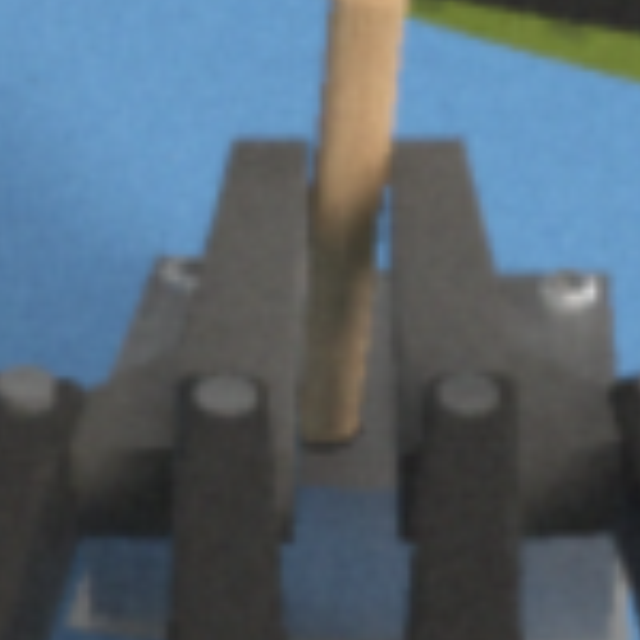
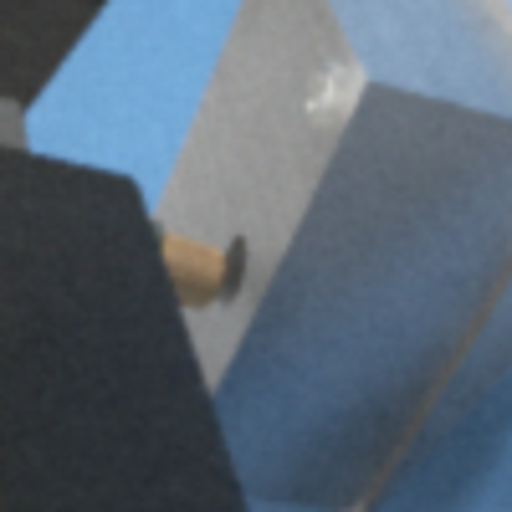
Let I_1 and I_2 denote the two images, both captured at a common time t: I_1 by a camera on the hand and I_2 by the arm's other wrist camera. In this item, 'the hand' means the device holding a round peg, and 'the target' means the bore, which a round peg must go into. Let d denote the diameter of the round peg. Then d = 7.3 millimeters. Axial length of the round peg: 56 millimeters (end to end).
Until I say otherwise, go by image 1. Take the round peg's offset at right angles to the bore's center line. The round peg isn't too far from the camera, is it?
No, it isn't.
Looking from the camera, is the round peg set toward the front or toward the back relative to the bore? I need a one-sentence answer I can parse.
It is set toward the front.
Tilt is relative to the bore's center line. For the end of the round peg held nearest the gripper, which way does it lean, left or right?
right
